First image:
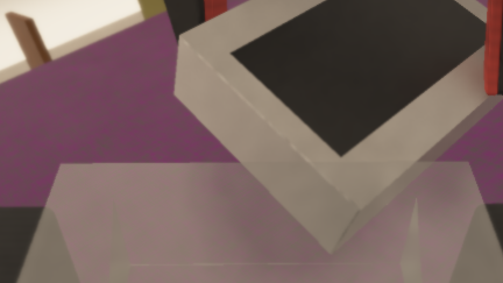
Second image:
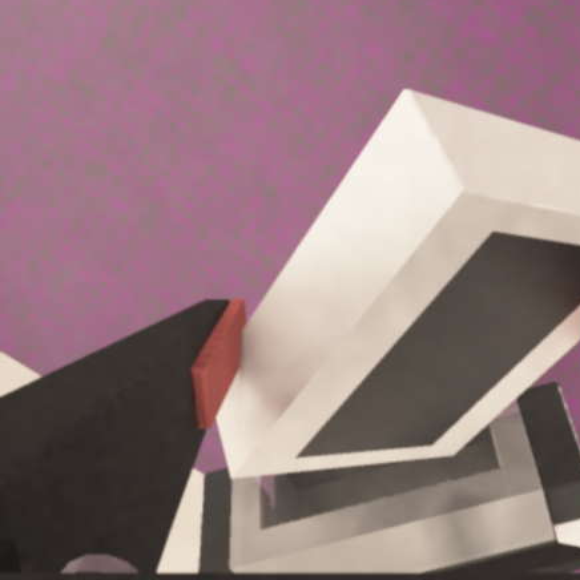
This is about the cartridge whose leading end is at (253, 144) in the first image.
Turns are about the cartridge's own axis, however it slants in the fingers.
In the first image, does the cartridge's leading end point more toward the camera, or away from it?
Toward

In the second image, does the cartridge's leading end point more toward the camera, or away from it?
Away

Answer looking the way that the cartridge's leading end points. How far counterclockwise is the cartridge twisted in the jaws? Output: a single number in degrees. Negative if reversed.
25

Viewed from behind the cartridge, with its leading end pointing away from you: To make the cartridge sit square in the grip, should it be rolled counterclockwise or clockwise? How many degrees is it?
25° clockwise
